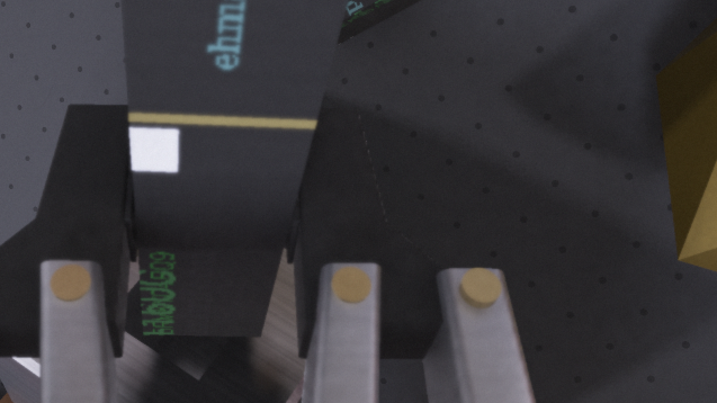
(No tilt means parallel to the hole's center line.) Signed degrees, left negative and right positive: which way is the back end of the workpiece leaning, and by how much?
+2°

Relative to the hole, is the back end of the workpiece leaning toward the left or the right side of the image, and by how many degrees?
Toward the right side, 2 degrees

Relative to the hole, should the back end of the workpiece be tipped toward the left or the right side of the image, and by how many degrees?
Toward the left side, 2 degrees

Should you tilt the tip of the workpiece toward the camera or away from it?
toward

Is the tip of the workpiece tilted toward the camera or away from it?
away

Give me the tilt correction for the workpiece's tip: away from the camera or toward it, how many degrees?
Toward the camera, 4°

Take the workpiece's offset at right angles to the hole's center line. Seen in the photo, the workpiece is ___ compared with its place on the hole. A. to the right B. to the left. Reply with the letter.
A

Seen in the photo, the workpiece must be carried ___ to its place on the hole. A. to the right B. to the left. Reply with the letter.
B

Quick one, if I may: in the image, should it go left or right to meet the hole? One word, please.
left

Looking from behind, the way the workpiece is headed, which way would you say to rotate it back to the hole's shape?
Clockwise.
